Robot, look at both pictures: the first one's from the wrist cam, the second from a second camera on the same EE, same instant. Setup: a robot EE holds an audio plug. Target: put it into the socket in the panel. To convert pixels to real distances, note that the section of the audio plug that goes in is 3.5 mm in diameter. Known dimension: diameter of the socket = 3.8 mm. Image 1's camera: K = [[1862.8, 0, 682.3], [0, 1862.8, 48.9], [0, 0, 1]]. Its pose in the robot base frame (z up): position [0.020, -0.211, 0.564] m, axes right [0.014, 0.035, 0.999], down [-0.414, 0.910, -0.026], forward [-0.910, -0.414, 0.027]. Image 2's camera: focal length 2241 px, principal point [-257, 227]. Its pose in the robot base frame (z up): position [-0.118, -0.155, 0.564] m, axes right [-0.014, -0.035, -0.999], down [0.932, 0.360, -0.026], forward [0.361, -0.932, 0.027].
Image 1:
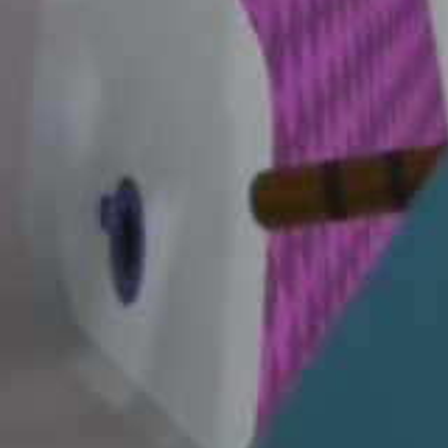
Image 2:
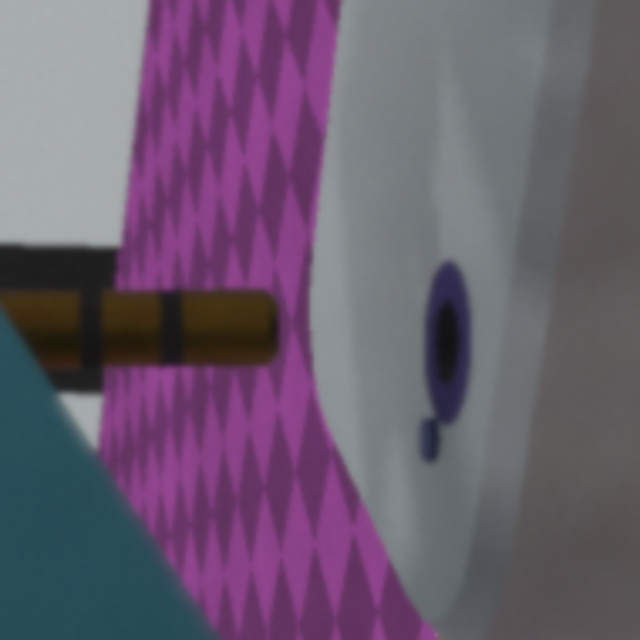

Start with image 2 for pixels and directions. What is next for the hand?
Swing the audio plug's tail end 2 degrees toward the top of the picture and 7 degrees toward the viewer, pivoting on its tip. Shift the audio plug 1.9 mm toward the viewer. Then push it straight in.
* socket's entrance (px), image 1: [127, 240]
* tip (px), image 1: [255, 203]
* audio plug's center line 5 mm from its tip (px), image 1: [343, 189]
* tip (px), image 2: [278, 327]
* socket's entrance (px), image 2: [447, 342]
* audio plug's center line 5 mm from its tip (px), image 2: [163, 328]
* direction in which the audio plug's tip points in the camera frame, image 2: [0.99, -0.02, -0.15]
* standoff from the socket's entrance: 7.0 mm
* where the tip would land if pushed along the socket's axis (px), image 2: [435, 331]
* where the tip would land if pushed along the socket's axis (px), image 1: [128, 206]
